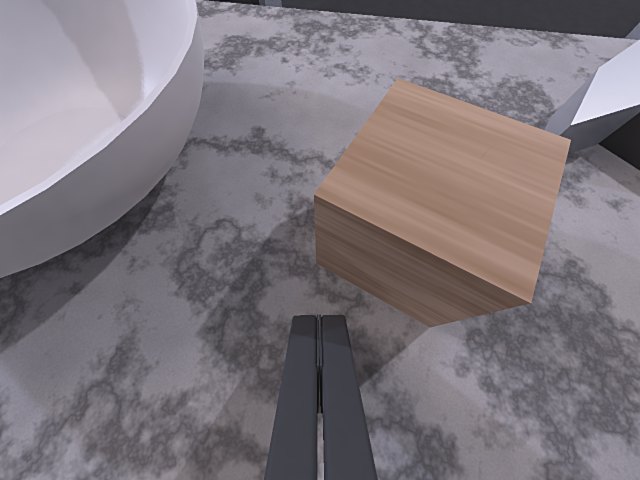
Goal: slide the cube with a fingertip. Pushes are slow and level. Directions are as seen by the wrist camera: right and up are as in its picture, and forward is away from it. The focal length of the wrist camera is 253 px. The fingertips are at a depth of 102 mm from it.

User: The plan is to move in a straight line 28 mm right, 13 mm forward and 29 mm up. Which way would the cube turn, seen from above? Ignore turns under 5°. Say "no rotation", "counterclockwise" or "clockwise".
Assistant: no rotation
